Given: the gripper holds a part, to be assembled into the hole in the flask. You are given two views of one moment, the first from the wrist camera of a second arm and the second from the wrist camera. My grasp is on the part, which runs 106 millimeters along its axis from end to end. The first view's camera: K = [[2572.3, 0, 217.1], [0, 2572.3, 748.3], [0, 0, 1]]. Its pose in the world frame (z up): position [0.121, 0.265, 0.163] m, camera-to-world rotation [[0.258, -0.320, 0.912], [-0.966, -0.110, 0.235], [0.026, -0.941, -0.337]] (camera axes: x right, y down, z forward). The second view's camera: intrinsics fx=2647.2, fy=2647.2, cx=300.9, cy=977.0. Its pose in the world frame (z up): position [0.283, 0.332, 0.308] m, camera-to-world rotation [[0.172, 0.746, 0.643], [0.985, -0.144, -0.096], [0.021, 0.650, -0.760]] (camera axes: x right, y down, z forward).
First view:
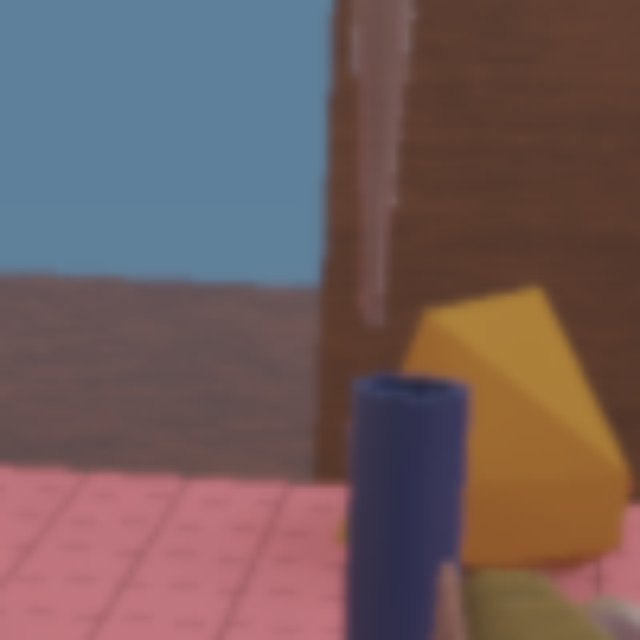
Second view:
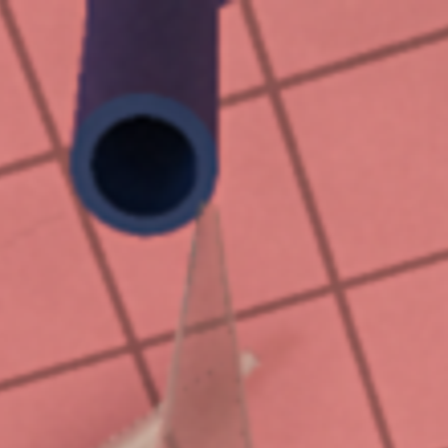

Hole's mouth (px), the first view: (411, 386)
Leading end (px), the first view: (371, 325)
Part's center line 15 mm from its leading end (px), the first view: (377, 170)
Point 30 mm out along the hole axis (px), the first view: (428, 69)
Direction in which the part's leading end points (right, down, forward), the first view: [-0.02, 0.93, 0.36]
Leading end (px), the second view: (208, 210)
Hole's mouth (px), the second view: (144, 166)
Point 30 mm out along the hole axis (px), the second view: (133, 349)
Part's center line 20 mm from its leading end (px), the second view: (206, 326)
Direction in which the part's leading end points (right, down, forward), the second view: [-0.02, -0.63, 0.77]
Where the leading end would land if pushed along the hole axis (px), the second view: (208, 181)
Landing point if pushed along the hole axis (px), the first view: (369, 378)

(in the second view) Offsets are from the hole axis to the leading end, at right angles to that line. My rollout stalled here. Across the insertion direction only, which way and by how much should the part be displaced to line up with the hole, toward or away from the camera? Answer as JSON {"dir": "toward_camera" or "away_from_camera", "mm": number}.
{"dir": "toward_camera", "mm": 1}

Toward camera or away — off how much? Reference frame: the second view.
1 mm away from the camera.

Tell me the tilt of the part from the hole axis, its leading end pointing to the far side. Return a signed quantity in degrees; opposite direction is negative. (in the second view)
1

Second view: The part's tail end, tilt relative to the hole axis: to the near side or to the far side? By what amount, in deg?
Near side, 1°

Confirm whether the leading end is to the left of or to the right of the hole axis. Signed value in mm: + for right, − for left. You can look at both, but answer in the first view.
-4
